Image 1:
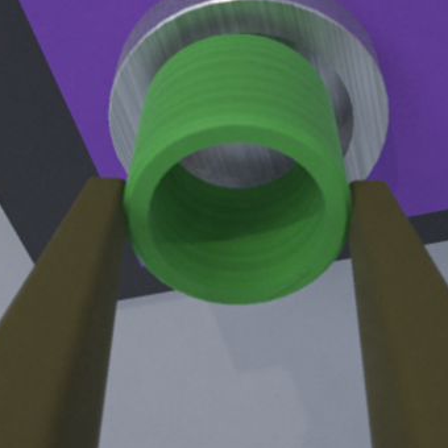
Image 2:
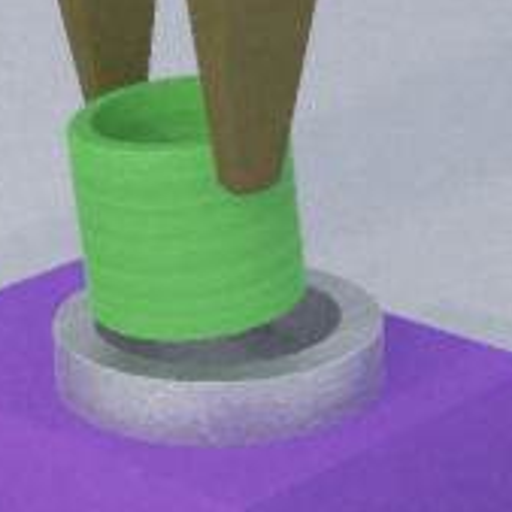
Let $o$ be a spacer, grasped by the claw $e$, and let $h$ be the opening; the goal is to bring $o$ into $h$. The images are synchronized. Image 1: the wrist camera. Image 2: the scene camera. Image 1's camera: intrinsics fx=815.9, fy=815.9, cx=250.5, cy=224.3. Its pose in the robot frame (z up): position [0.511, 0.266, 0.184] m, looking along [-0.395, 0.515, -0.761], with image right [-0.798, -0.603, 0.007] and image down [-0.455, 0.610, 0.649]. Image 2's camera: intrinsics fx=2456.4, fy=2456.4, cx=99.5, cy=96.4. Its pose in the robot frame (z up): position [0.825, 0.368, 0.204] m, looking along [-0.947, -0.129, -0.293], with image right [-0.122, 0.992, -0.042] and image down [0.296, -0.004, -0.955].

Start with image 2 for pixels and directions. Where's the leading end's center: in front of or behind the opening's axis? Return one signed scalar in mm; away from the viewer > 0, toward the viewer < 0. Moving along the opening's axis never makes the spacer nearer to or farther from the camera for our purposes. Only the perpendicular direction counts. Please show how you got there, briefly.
Image 2: leading end at (198, 292), opening at (217, 316)
Image 1: leading end at (237, 125), opening at (248, 128)
Let g be the gap along the axis, d the offset away from image 2's camera, and s the offset to the right in image 2
s ≈ -2.9 mm
In image 2 it looks 3.9 mm out along the axis: 0.93 g + 0.38 d = 3.9
In image 1 it looks -2.0 mm across the axis (right is positive): 0.85 d - 0.53 s = -2.0
Solving: g = 5.9 mm, d = -4.2 mm
=> -4.2

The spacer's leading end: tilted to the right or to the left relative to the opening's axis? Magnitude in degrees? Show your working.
Leading end at (198, 292)
30 mm back along its center line: (175, 116)
If it were straight, that would be at (192, 112)
The difference has a component of 16.6 px to the left
At about 6.46 px/mm, that's 16.6 / 6.46 = 2.6 mm
Its rear end leans asin(2.6 / 30) = 5° that way, so its leading end points to the right
=> 5° right

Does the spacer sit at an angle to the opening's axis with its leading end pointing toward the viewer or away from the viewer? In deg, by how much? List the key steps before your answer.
If it were straight, the spacer would be seen about 68° from end-on
It's seen about 66° from end-on
Its rear end leans 68 - 66 = 2° toward the viewer, so its leading end points away from the viewer
=> 2° away
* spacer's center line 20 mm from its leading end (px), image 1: (237, 183)
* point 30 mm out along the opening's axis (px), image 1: (249, 231)
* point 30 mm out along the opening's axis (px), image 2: (212, 139)
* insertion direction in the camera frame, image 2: [0.04, 0.96, 0.29]
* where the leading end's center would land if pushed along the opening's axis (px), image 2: (199, 326)
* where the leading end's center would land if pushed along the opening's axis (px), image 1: (238, 107)
